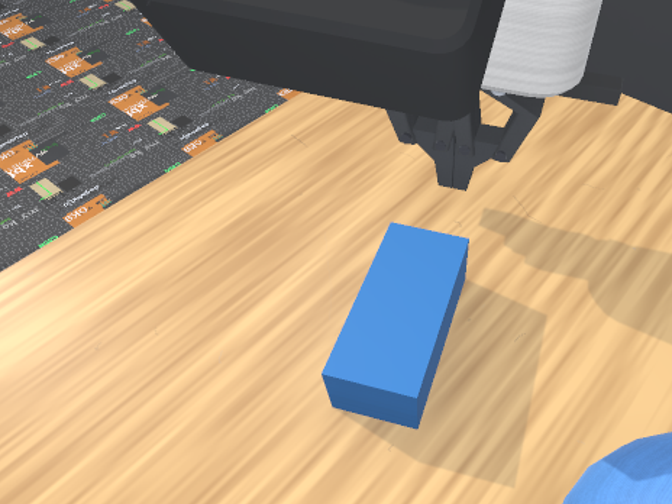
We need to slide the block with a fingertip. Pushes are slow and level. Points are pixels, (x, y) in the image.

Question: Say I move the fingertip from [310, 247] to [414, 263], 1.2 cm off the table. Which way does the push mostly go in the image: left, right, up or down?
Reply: right

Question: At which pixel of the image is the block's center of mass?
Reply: [403, 319]

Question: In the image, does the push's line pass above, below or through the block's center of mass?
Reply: Above it

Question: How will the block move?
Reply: It slides, and turns clockwise by about 25° (seen from above).
